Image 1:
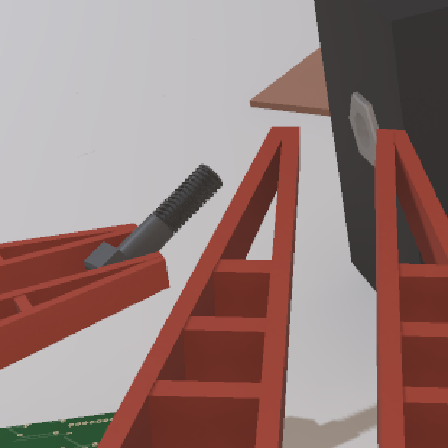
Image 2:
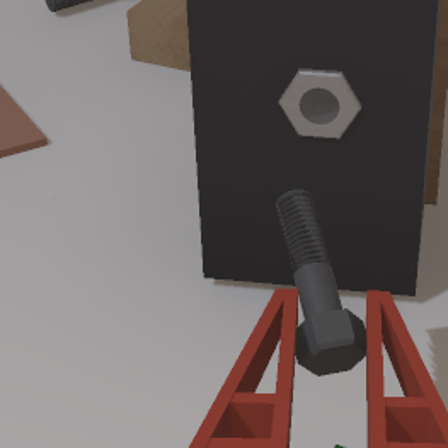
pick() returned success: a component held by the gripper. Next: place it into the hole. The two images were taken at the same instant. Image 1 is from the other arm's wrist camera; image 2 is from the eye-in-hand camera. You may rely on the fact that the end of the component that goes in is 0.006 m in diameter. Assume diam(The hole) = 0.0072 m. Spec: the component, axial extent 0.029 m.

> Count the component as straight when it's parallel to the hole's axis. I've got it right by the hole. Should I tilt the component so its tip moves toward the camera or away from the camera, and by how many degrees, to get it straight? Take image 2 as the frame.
Tip away from the camera, 18°
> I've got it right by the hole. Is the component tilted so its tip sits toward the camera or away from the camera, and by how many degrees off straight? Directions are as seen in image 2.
Tip toward the camera, 18°
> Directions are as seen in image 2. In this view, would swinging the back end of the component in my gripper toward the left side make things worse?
No
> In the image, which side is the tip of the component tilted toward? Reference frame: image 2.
Left
